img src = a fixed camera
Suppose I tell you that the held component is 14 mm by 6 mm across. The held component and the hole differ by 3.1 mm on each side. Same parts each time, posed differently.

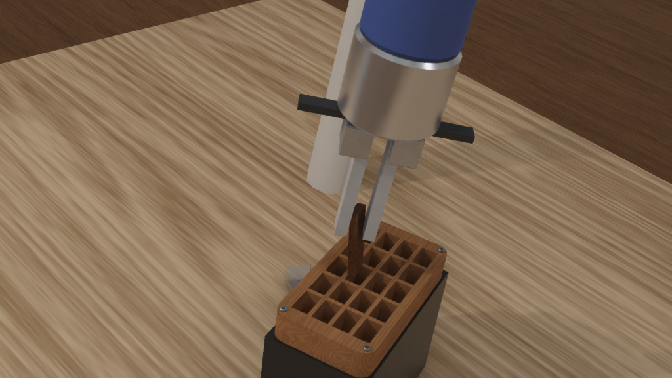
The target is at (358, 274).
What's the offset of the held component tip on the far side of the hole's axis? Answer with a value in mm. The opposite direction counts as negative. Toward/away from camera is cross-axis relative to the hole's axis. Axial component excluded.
4
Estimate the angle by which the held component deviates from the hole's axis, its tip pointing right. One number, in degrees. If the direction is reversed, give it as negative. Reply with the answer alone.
6
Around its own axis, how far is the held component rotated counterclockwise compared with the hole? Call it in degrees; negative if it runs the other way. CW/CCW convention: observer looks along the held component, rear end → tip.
6
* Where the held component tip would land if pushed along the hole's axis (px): (354, 270)
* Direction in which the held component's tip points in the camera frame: [-0.02, 0.83, 0.56]

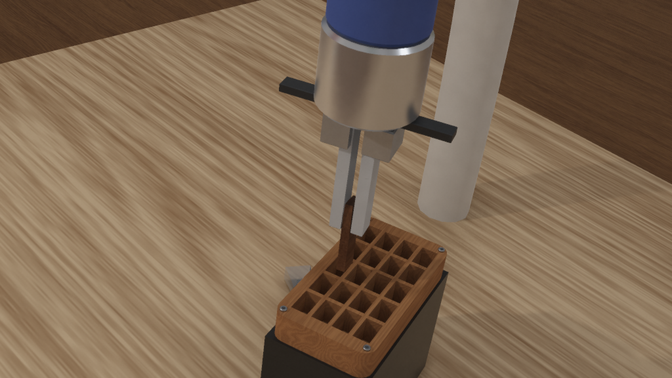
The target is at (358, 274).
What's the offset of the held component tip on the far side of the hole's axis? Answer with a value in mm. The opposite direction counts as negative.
-7
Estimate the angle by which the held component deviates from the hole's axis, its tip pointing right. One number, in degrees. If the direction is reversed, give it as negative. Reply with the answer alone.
2
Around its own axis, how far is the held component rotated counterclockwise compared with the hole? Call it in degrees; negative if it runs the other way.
3
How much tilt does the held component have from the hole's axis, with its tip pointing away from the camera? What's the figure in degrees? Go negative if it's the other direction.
-5
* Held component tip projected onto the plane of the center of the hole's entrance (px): (342, 278)
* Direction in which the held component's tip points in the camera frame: [-0.10, 0.87, 0.49]

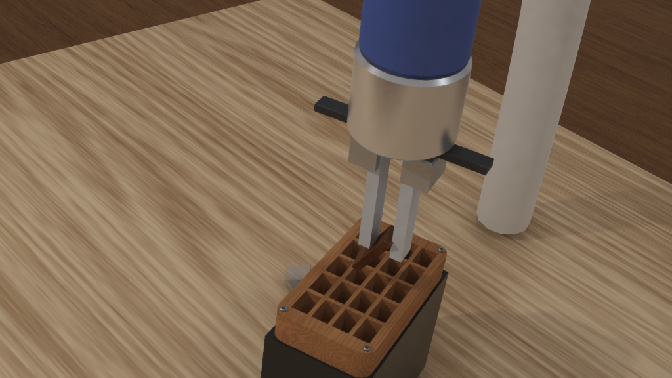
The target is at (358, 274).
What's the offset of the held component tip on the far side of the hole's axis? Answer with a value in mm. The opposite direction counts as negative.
-3
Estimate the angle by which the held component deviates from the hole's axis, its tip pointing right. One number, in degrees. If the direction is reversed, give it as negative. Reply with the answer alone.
-20
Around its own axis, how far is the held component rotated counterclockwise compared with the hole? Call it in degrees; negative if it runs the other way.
10
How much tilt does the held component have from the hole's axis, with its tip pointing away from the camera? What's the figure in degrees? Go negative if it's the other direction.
28
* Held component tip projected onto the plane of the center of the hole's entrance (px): (356, 277)
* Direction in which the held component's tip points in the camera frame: [-0.38, 0.38, 0.84]

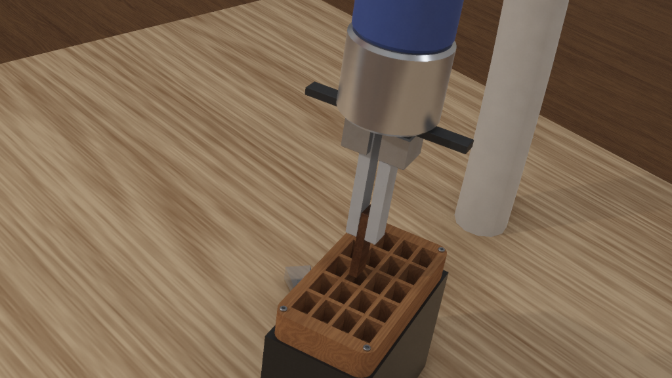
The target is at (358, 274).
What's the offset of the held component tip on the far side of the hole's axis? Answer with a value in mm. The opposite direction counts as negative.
1
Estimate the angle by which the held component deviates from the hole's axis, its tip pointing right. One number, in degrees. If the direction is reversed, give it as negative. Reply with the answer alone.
-2
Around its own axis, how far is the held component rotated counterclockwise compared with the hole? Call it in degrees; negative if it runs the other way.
0
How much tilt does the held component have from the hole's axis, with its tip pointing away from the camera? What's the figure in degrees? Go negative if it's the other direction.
-3
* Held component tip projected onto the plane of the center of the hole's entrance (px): (356, 273)
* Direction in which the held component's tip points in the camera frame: [-0.15, 0.84, 0.52]

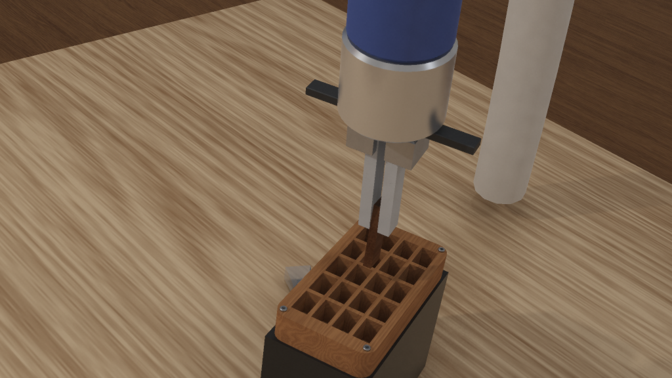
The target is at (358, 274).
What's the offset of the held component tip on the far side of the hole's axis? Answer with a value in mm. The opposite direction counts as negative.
1
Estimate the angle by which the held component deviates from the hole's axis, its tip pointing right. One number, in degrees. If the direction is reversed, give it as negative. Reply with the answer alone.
0
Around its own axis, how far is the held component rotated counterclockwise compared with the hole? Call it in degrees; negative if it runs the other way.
1
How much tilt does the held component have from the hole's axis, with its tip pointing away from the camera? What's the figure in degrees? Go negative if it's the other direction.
0
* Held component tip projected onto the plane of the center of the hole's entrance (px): (368, 275)
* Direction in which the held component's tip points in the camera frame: [-0.12, 0.82, 0.56]

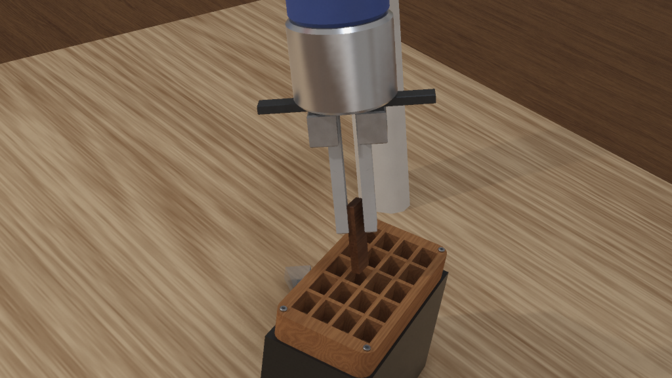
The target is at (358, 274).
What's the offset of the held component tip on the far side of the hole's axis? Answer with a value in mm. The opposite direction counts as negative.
-2
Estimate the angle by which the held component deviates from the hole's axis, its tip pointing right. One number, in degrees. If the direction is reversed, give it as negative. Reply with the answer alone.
13
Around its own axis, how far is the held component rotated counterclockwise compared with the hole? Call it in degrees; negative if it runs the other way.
-1
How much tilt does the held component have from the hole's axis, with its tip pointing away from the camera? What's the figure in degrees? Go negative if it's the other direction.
-6
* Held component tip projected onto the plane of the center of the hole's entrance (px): (359, 276)
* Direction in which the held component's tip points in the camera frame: [0.09, 0.89, 0.45]

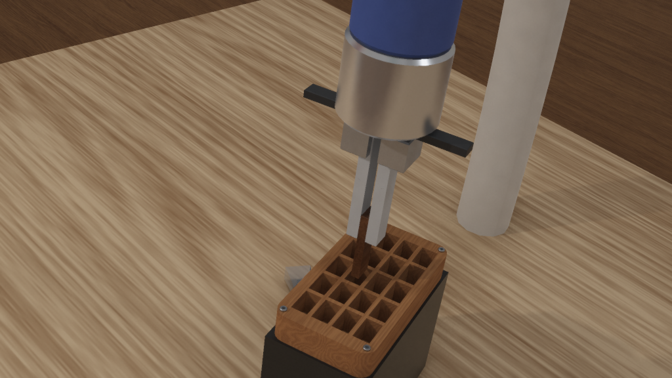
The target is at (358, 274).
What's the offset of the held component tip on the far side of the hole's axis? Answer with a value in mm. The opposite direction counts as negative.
0
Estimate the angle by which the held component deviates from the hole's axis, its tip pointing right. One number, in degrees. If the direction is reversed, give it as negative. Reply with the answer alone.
0
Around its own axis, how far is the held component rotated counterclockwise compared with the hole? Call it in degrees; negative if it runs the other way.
0
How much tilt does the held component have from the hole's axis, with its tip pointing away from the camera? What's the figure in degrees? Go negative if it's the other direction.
0
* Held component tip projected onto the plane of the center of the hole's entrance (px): (358, 274)
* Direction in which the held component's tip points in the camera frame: [-0.12, 0.82, 0.56]
